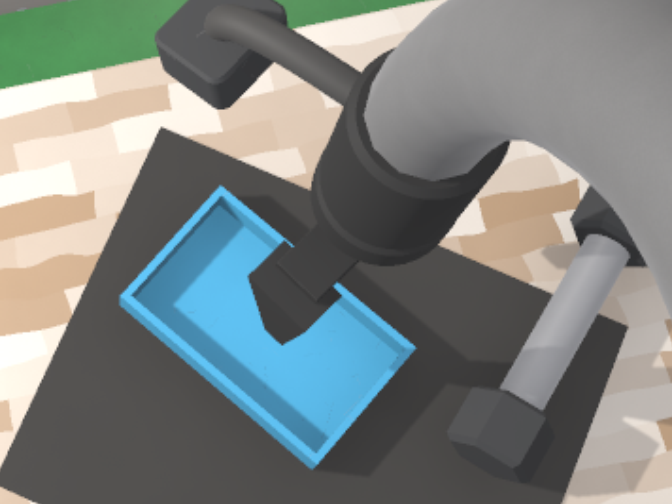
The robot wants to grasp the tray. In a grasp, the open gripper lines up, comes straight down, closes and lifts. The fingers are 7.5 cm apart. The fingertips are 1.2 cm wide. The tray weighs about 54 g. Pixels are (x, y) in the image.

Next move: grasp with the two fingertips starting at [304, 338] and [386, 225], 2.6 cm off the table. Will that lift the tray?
No.
